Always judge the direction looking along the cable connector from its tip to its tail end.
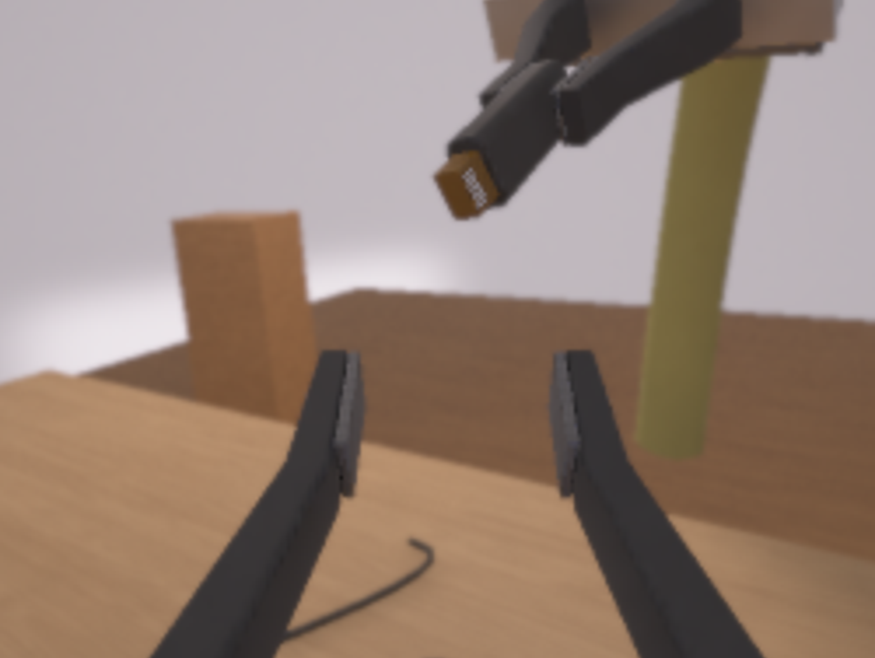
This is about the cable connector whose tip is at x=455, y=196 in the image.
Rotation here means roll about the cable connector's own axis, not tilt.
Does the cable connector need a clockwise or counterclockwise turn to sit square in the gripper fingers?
clockwise
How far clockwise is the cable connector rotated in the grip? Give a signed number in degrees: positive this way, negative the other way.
-12
